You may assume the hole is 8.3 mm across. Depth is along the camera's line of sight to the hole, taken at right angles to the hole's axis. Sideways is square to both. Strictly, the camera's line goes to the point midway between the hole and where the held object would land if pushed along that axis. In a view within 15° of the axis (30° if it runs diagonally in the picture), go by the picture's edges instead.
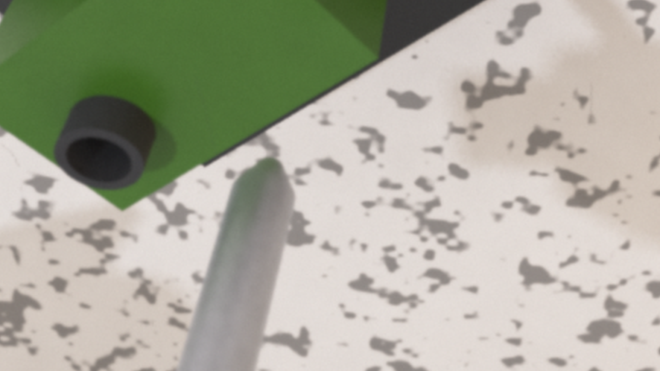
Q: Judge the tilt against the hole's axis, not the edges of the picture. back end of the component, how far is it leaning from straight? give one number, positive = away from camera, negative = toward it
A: +2°
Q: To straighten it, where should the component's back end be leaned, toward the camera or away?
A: It should be leaned toward the camera.
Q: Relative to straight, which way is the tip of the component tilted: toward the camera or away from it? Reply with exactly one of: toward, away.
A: toward
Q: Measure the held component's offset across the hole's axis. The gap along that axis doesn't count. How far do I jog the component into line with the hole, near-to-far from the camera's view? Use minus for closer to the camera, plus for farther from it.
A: +18 mm
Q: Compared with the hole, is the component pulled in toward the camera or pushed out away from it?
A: Pulled in
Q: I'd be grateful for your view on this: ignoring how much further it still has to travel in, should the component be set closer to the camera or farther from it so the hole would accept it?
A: farther
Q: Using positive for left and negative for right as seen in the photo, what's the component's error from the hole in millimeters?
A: -19 mm
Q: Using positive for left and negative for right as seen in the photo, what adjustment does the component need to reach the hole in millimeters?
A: +19 mm
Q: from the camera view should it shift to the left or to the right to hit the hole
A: to the left
